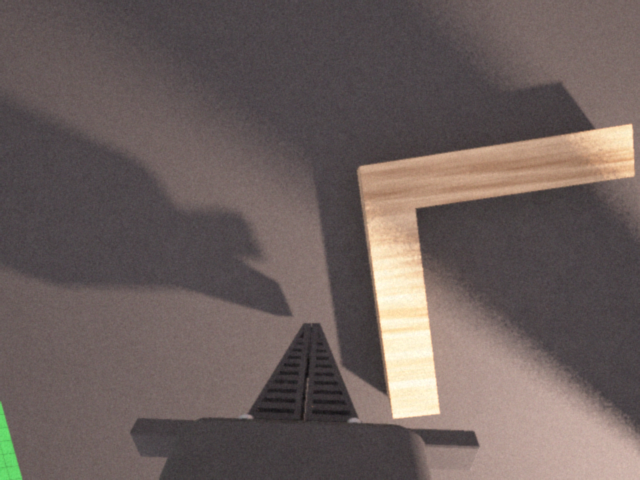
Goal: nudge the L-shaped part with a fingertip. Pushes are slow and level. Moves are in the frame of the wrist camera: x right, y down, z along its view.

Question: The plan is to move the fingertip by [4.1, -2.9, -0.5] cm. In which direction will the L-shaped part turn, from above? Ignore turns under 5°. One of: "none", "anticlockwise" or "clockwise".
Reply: none

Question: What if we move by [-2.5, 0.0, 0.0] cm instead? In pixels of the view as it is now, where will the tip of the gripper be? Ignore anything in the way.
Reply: [259, 333]
